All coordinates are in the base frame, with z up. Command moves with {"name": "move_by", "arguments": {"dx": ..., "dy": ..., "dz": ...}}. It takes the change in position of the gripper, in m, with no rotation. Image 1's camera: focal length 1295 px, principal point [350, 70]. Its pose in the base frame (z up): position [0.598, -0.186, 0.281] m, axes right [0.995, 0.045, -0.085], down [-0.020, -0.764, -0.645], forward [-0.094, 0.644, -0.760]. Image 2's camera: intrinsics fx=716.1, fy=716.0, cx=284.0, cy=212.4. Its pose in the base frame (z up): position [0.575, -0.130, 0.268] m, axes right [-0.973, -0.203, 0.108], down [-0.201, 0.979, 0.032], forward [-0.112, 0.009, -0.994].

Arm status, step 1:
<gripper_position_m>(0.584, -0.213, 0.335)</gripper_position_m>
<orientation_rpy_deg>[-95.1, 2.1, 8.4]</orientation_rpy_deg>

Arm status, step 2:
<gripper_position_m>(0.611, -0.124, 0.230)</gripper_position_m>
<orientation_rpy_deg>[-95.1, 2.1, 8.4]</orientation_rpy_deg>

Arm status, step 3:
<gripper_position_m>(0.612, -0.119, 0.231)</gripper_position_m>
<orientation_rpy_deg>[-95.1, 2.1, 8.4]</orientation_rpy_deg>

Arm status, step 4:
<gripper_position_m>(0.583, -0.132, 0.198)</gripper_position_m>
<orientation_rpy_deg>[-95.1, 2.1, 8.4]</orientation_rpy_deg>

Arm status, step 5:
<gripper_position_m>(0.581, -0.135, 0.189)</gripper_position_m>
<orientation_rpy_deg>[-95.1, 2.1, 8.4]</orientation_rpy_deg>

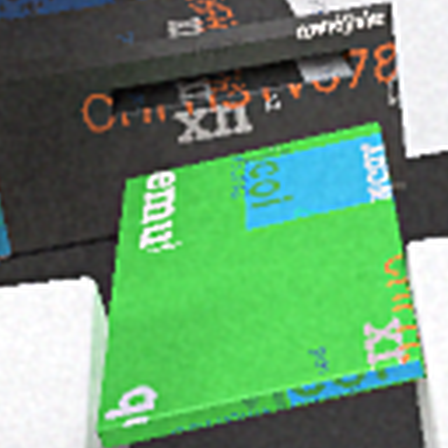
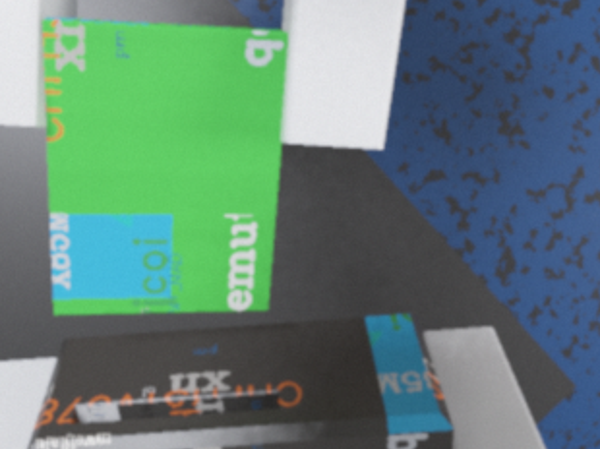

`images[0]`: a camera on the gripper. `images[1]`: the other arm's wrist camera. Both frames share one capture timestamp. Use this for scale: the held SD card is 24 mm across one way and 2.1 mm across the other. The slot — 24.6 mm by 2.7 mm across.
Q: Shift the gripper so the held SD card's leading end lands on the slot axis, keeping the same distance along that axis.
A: {"name": "move_by", "arguments": {"dx": 0.000, "dy": 0.002, "dz": 0.003}}
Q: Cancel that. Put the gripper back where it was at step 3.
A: {"name": "move_by", "arguments": {"dx": 0.031, "dy": 0.016, "dz": 0.042}}
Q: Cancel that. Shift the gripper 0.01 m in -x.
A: {"name": "move_by", "arguments": {"dx": -0.010, "dy": 0.000, "dz": 0.000}}
